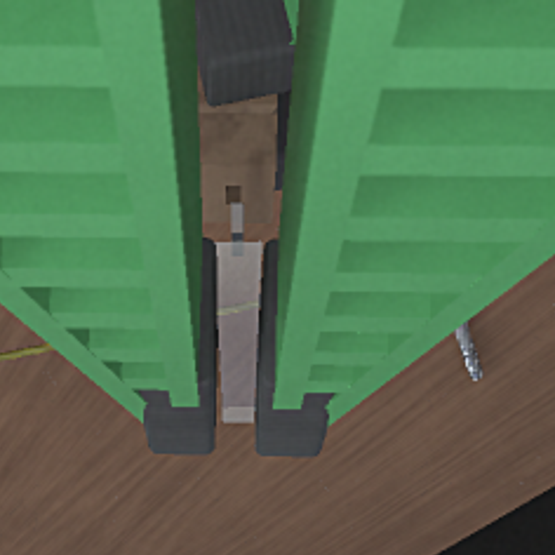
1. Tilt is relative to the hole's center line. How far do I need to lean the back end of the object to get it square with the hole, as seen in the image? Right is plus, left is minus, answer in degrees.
-2°
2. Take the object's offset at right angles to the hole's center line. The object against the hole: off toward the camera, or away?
toward the camera
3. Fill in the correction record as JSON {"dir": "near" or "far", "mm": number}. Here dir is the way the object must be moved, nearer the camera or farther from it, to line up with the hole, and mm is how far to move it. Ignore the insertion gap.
{"dir": "far", "mm": 5.6}
